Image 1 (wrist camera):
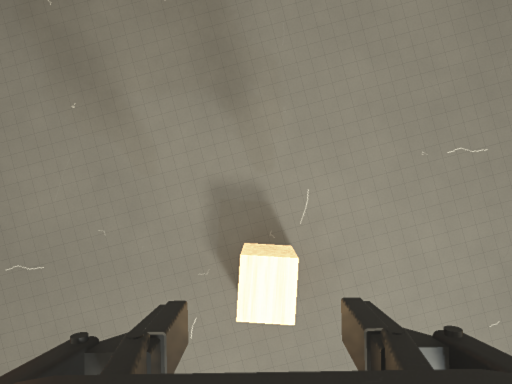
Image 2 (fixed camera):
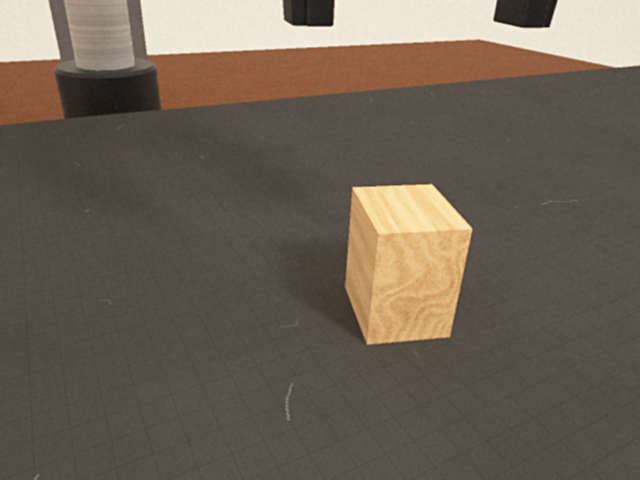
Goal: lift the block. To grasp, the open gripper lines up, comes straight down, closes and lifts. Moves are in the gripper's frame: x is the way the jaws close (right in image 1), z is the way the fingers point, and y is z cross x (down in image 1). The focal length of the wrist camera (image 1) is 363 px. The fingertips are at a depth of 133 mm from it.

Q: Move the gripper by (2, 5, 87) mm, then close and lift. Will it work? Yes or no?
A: Yes

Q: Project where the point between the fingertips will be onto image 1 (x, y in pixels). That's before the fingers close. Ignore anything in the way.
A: (266, 278)

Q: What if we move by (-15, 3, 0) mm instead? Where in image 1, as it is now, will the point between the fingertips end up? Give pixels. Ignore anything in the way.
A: (224, 329)

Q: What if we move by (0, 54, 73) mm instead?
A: (265, 369)

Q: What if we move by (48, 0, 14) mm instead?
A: (384, 306)

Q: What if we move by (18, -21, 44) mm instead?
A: (299, 245)

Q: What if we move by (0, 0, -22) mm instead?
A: (265, 346)

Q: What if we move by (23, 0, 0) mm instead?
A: (327, 319)

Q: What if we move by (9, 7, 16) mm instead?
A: (287, 323)

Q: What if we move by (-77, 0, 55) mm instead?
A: (115, 286)
